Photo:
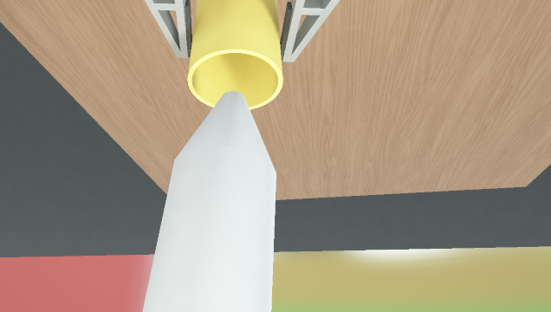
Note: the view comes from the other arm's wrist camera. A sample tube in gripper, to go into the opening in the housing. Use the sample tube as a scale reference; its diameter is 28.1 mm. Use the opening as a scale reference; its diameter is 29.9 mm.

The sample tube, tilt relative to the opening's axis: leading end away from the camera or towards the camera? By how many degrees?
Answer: towards, 2°
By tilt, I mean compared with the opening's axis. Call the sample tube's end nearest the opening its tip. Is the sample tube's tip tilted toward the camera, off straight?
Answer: Yes.
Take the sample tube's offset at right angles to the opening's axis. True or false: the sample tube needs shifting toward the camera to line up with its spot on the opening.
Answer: False
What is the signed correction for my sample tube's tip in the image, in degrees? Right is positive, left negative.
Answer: -5°
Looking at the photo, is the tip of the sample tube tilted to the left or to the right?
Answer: To the right.
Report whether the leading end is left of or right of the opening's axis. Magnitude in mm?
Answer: left, 0.3 mm
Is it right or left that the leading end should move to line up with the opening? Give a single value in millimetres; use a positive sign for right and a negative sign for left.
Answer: +0.3
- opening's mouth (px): [234, 83]
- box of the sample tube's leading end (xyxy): [222, 91, 244, 104]
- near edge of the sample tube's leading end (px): [233, 91]
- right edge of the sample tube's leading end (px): [244, 98]
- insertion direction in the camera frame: [0.06, -0.80, 0.60]
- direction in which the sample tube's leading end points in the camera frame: [0.14, -0.81, 0.57]
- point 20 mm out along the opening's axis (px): [233, 132]
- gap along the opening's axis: 11.6 mm
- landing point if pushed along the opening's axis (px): [234, 70]
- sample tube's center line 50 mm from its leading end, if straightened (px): [229, 267]
